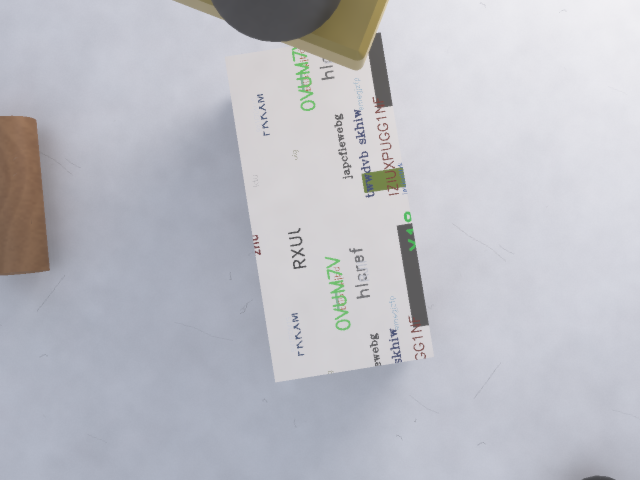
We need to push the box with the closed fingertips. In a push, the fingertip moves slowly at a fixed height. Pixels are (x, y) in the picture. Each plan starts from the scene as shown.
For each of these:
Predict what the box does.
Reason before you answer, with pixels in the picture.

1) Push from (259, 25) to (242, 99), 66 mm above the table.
Center of mass: (327, 212)
Looking along the push, its line passes 69 mm right of the center of mass.
Pushing on the right turns it counterclockwise.
Answer: It slides, and turns counterclockwise by about 10° (seen from above).

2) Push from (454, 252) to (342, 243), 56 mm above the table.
Center of mass: (327, 212)
Looking along the push, its line passes 20 mm left of the center of mass.
Pushing on the left turns it clockwise.
Answer: It slides, and turns clockwise by about 25° (seen from above).
